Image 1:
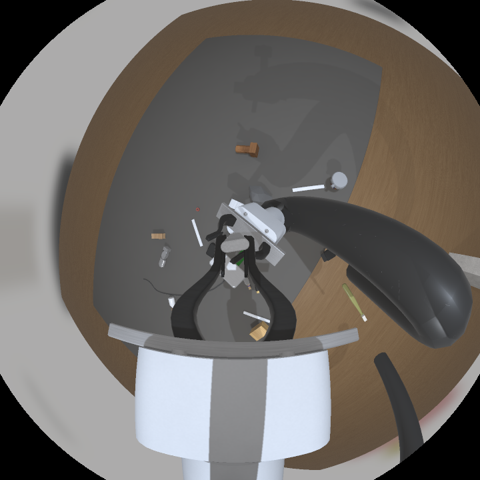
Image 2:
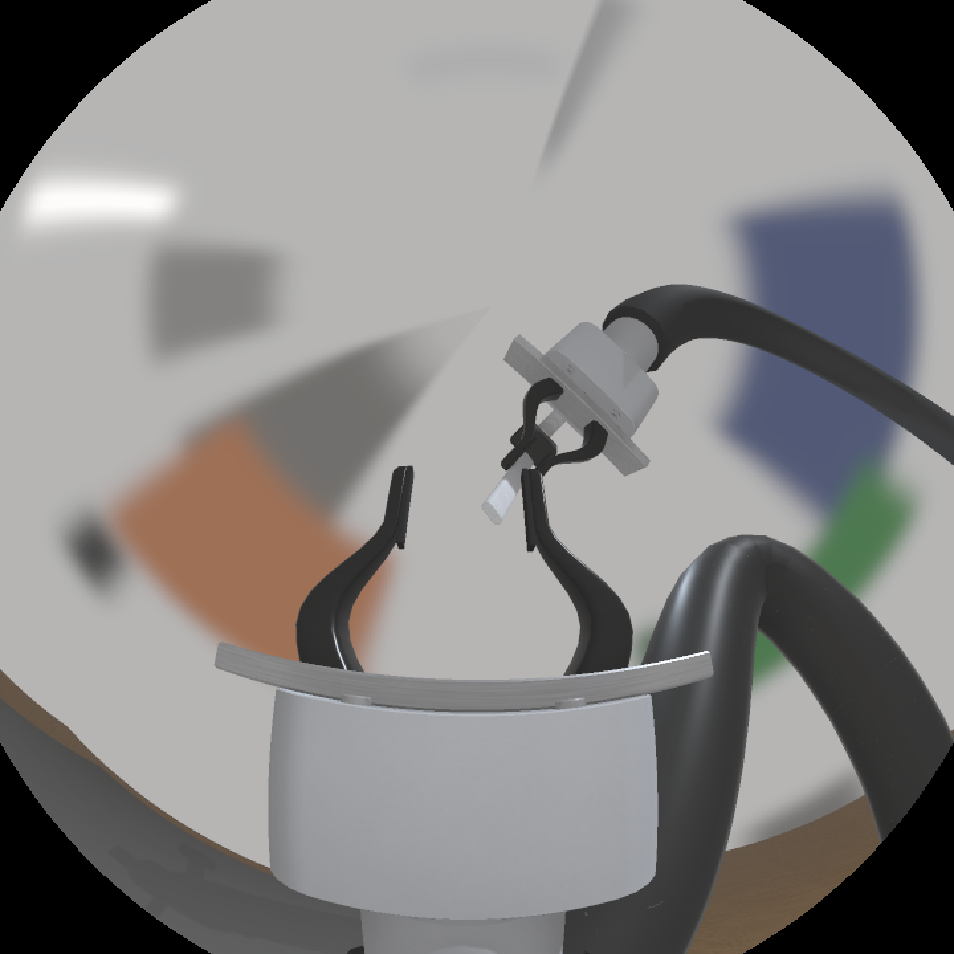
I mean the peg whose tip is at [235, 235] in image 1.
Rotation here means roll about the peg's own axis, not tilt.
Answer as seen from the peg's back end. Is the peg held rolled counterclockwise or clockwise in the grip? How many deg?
Counterclockwise, 10°
